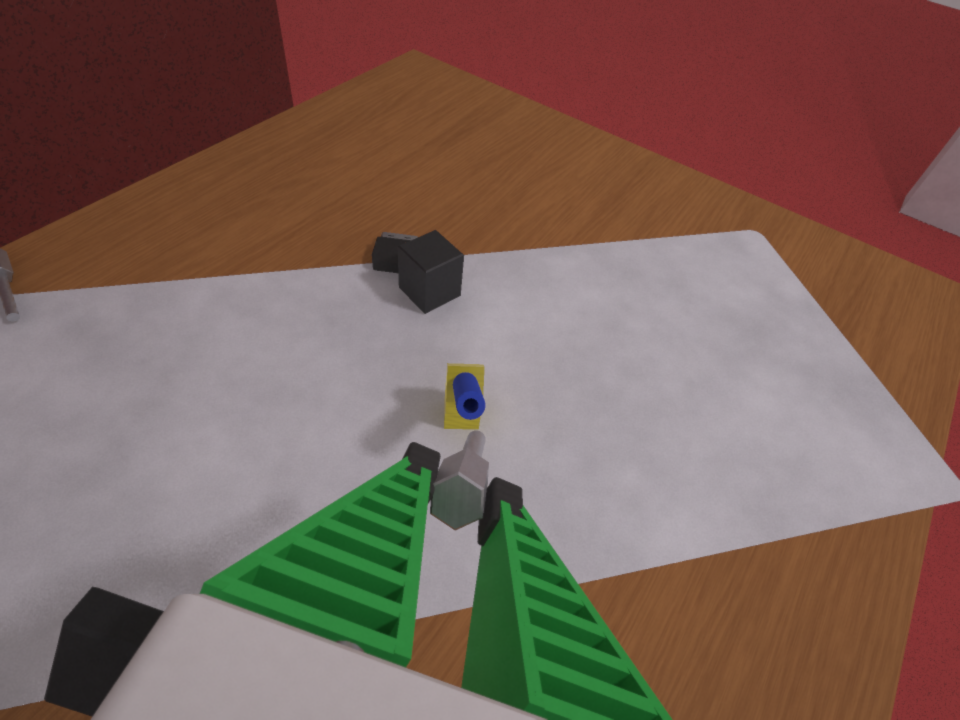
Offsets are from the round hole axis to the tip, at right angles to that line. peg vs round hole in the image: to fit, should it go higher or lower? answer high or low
low
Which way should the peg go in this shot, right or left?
It should go right.
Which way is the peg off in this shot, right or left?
It's off to the left.
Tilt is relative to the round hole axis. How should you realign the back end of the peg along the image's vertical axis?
Tilt it down
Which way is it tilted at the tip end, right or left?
right
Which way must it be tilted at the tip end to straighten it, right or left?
left
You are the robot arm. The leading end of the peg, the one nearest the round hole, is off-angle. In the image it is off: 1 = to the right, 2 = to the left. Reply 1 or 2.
1
